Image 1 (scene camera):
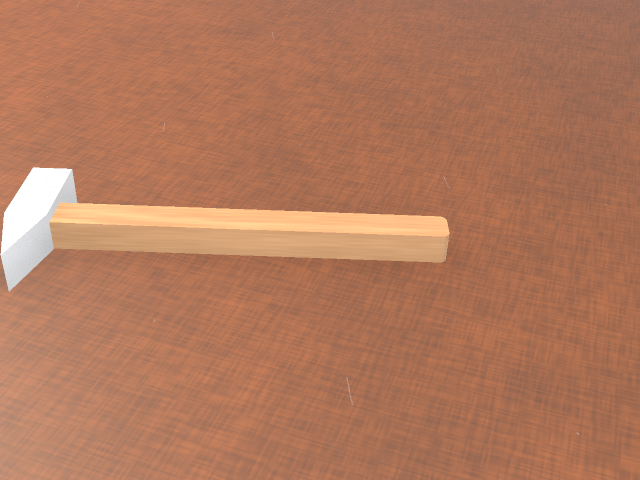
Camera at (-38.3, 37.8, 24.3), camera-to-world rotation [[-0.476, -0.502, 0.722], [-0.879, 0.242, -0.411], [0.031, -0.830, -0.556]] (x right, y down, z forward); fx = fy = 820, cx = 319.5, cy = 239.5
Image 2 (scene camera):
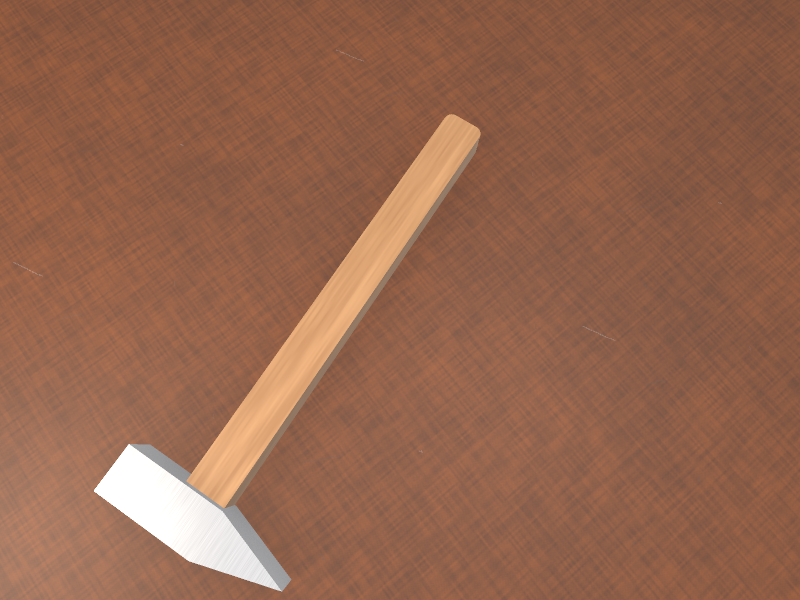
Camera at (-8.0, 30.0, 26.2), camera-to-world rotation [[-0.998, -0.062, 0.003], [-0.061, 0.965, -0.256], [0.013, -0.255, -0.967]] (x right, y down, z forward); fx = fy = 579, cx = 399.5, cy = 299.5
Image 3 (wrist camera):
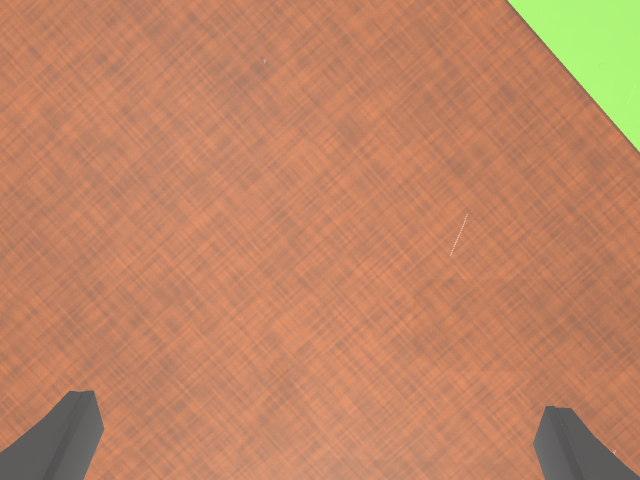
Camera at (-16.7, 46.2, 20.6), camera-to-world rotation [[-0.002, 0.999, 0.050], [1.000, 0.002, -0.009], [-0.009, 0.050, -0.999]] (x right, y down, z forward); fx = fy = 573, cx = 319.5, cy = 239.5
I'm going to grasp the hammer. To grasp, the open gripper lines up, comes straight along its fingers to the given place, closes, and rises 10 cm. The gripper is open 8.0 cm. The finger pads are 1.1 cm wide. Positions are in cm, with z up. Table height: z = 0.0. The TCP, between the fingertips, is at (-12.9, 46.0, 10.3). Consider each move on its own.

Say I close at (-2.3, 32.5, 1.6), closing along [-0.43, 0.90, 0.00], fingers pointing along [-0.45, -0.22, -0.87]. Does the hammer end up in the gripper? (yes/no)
no

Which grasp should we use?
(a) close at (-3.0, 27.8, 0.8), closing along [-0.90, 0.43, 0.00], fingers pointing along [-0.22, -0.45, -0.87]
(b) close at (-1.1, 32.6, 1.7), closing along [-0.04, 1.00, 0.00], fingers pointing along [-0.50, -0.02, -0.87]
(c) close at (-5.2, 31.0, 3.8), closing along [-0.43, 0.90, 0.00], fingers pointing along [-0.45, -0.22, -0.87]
(a)

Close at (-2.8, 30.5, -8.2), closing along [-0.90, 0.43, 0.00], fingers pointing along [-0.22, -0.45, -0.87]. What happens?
A finger hits the table on the way in.

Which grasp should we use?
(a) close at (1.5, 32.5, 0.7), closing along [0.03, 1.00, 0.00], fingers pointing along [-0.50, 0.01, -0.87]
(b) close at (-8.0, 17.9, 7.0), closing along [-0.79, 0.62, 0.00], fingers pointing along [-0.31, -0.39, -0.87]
(a)
